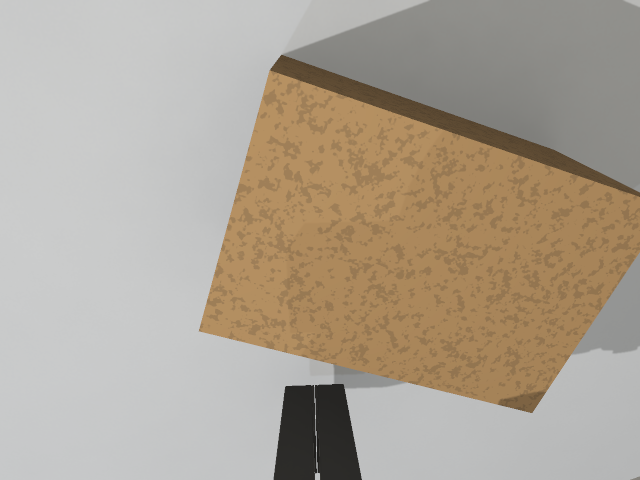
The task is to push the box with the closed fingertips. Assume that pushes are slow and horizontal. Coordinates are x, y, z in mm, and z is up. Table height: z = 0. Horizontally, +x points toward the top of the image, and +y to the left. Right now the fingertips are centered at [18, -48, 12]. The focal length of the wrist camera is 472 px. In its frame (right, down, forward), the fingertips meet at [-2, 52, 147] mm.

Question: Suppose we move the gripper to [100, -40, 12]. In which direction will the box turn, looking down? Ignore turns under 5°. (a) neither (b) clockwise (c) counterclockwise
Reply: b

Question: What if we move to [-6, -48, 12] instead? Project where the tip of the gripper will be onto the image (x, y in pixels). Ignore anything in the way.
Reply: [315, 461]
